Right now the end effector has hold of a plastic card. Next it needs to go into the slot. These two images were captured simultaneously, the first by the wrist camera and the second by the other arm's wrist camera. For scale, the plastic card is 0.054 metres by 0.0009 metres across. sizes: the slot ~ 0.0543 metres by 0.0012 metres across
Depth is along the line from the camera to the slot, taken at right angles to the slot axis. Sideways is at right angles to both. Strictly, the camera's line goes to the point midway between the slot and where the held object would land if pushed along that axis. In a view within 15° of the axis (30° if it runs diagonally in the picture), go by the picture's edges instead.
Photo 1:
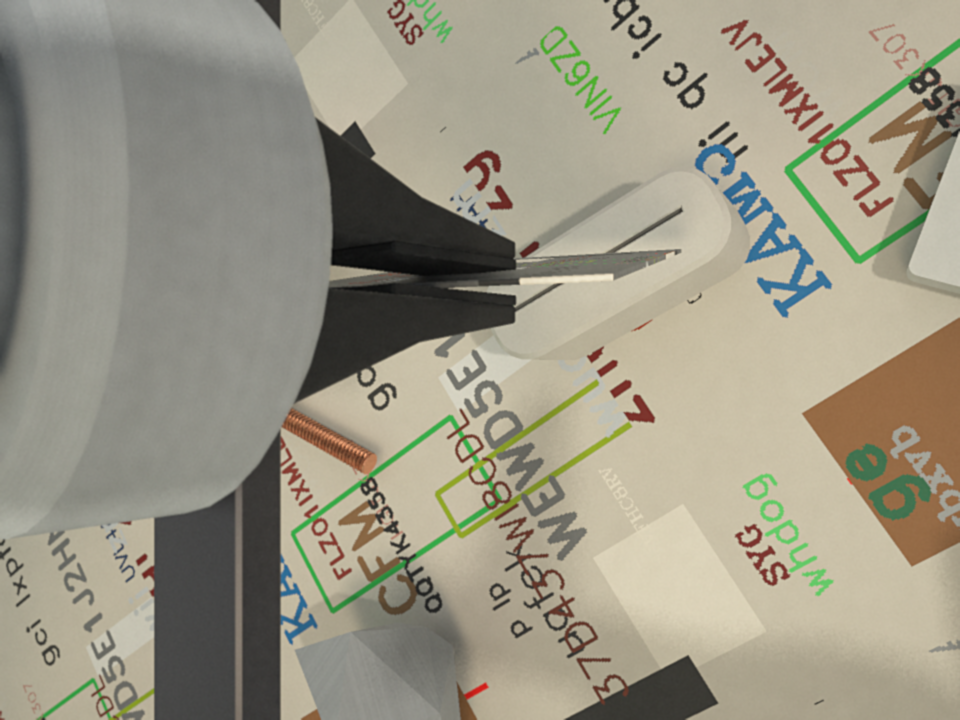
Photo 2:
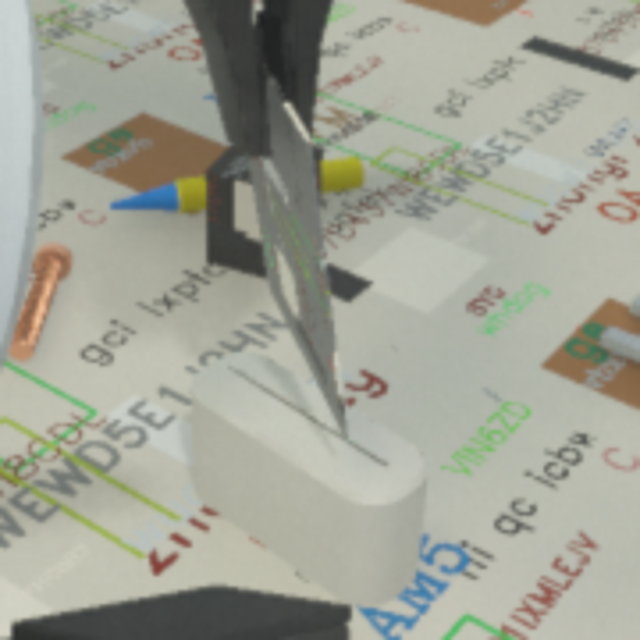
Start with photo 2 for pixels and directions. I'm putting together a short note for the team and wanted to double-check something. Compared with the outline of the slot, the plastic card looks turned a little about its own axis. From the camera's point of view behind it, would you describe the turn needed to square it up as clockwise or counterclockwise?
Counterclockwise
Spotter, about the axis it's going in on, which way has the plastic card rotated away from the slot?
Clockwise
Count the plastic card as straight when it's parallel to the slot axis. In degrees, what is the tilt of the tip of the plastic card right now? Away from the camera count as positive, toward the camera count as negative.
+8.8°
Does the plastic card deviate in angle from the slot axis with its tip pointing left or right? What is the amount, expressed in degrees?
Right, 7.2°
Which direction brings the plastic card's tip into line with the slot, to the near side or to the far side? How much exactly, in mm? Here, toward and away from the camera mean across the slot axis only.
Far side, 0.1 mm
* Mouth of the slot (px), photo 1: (588, 265)
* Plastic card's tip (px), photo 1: (566, 257)
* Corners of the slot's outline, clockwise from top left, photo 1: (505, 312), (676, 209), (679, 213), (507, 316)
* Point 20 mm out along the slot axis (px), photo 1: (561, 256)
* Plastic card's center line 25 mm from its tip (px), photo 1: (538, 262)
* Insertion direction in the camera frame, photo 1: [0.43, 0.00, 0.90]
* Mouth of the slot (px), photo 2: (304, 413)
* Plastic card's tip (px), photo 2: (306, 359)
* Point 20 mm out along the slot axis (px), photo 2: (306, 350)
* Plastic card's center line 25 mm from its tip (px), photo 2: (295, 286)
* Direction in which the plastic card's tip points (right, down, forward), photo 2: [0.11, 0.69, 0.72]
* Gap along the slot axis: 17.1 mm
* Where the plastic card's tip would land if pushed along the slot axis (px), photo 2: (304, 413)
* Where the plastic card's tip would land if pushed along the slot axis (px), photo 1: (588, 265)
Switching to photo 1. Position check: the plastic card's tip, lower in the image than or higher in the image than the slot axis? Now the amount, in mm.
Higher, 0.1 mm
